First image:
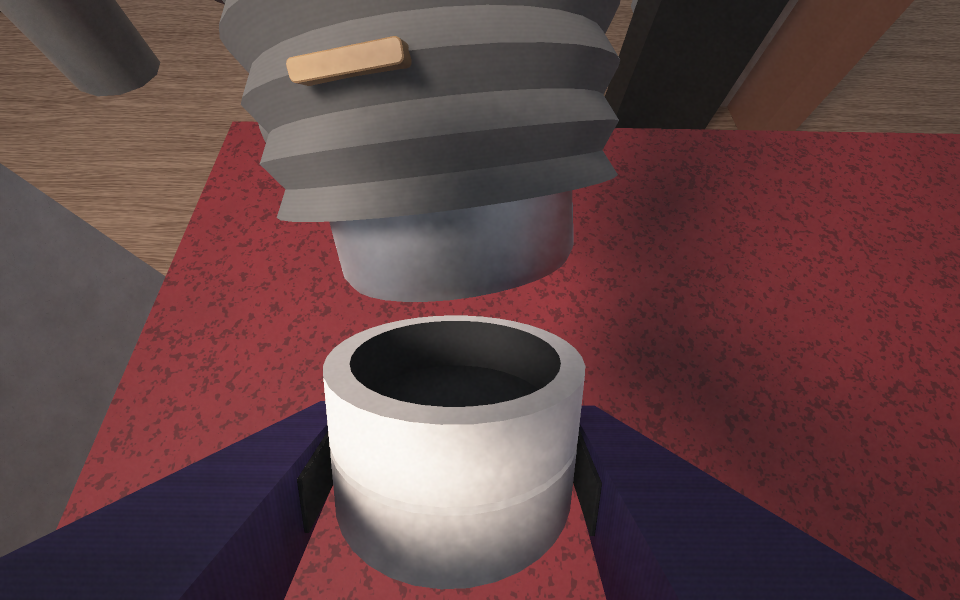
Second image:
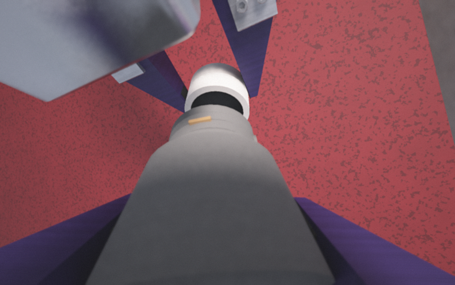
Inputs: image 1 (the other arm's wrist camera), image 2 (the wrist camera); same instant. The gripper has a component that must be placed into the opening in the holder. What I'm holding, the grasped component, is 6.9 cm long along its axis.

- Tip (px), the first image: (460, 261)
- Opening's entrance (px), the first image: (457, 352)
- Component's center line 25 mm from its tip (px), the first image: (430, 50)
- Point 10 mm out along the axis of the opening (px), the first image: (458, 290)
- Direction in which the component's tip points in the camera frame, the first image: [0.11, 0.92, 0.37]
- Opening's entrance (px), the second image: (217, 113)
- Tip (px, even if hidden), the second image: (212, 128)
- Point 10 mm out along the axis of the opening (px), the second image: (216, 125)
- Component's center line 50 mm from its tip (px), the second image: (213, 221)
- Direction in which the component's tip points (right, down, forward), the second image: [-0.07, -0.68, 0.73]
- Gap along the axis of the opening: 14.8 mm
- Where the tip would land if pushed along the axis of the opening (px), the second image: (214, 110)
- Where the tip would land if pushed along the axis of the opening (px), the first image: (459, 359)
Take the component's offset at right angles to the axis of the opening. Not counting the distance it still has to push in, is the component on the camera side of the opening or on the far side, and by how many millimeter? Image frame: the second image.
On the camera side, 2.2 mm.
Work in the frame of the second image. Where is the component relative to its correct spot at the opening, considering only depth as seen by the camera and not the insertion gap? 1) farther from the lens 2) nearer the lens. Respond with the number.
2
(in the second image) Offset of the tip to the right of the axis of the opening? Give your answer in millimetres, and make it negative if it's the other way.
-1.7
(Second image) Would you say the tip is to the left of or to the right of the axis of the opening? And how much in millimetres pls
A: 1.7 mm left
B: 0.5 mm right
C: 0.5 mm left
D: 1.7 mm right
A
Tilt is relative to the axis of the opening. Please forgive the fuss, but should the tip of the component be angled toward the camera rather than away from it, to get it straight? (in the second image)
Yes
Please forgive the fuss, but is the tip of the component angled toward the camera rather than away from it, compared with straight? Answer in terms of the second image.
No
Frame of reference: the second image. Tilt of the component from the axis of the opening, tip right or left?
Left
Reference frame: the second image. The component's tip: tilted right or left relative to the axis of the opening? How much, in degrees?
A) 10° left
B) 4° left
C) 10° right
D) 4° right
B
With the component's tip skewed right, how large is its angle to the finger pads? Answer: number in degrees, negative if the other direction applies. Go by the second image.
-5
